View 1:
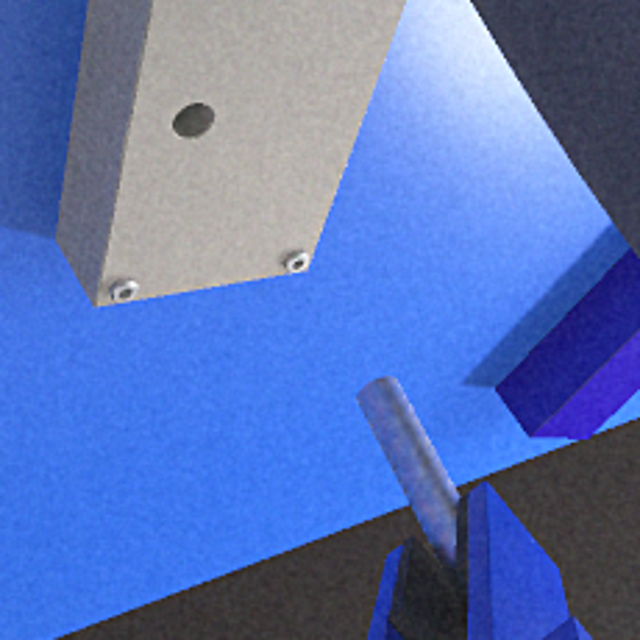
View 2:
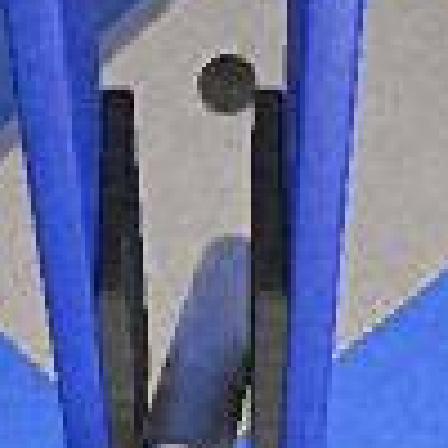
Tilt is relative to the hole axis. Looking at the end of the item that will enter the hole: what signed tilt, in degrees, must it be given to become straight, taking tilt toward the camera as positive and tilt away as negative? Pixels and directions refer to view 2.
2°
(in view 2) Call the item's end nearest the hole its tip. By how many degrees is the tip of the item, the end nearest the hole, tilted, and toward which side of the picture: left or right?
5° to the right
